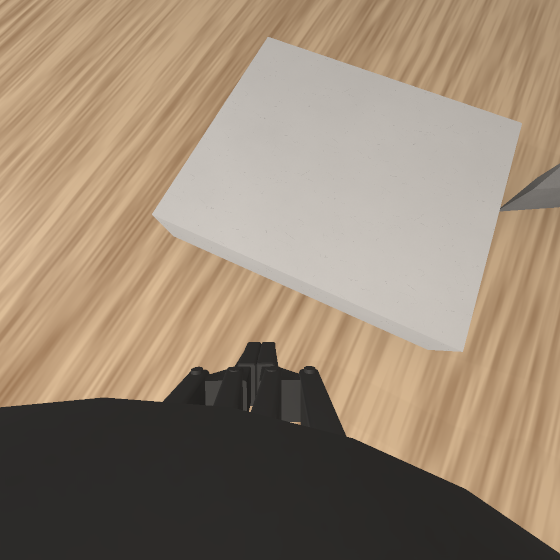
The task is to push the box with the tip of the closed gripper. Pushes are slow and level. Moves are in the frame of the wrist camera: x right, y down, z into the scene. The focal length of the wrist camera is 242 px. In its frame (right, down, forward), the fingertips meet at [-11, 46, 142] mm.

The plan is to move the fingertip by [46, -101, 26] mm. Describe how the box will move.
It slides along with almost no turn.

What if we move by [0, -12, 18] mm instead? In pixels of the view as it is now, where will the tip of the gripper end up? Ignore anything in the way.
[263, 331]
